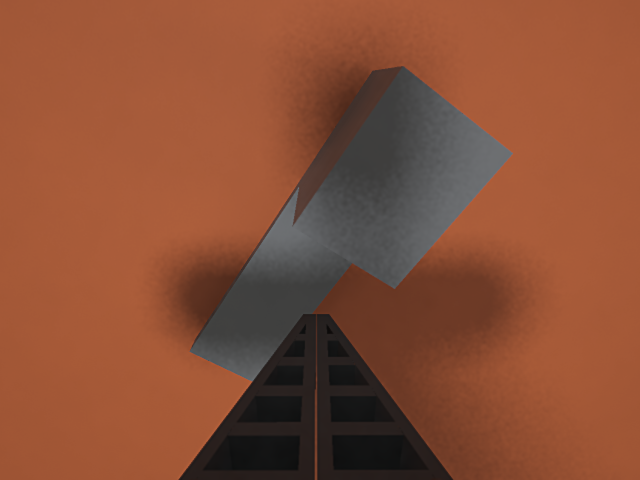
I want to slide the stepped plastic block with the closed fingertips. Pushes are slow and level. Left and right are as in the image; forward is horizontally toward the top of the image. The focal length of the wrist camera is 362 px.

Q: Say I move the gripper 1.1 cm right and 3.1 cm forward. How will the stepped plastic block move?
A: It slides along with almost no turn.

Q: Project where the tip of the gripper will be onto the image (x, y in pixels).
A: (357, 227)

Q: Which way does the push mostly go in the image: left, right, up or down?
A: up

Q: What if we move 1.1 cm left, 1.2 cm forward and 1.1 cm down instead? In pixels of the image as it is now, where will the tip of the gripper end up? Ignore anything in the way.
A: (281, 270)

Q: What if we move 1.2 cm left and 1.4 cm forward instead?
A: (274, 281)

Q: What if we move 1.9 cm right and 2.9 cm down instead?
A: (367, 273)
